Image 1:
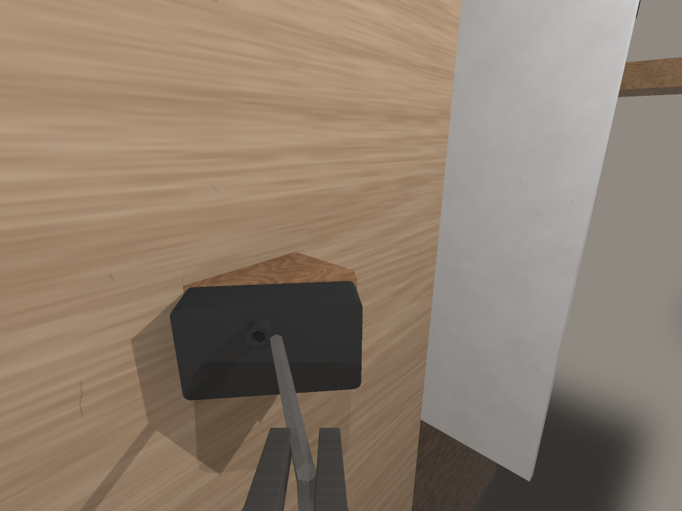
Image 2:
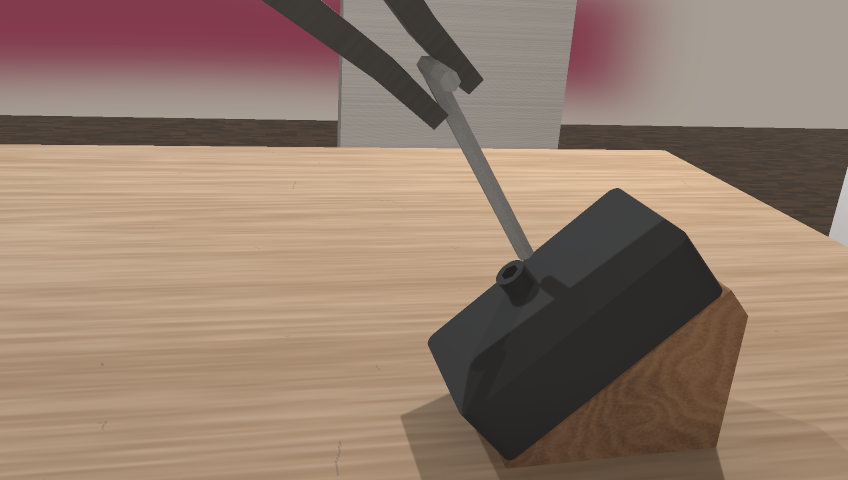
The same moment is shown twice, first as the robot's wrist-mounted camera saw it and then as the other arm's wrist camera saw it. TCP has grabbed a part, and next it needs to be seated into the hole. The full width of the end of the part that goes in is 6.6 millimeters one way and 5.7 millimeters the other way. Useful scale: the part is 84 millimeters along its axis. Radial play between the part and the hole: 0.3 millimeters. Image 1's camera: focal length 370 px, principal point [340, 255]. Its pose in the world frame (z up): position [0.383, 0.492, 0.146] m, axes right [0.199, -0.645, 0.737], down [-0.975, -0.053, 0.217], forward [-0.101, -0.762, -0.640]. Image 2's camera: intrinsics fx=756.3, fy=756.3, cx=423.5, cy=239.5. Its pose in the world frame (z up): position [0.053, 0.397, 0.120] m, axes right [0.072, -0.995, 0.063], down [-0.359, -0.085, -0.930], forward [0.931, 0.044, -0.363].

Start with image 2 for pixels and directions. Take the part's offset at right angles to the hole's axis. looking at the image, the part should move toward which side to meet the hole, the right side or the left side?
the left side
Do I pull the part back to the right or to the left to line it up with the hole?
left
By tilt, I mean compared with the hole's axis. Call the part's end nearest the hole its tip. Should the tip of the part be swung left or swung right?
It should be swung right.
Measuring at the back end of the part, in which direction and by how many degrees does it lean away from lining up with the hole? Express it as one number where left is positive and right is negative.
-9.9°
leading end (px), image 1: [276, 339]
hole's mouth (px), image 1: [258, 336]
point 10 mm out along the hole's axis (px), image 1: [256, 348]
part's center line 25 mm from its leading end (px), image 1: [282, 369]
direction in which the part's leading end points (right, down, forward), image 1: [-0.27, -0.31, 0.91]
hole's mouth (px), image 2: [509, 272]
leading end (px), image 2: [526, 255]
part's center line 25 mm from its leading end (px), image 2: [498, 202]
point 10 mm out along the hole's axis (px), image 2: [494, 254]
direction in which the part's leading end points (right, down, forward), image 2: [0.46, 0.78, 0.43]
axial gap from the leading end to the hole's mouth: 1.6 mm
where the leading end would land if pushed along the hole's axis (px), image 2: [528, 258]
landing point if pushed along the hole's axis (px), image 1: [276, 337]
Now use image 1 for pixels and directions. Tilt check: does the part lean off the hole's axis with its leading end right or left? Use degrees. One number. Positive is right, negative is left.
-9.7
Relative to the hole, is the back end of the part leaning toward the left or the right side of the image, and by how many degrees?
Toward the right side, 9.7 degrees
